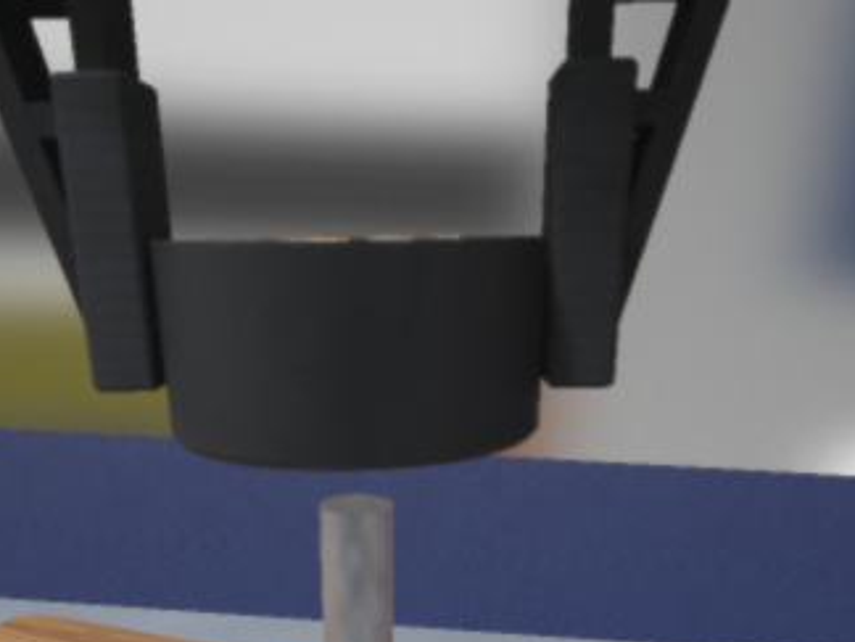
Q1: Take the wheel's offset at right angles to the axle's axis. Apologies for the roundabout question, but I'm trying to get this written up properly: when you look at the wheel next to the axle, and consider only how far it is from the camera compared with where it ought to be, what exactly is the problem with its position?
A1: It's too close to the camera
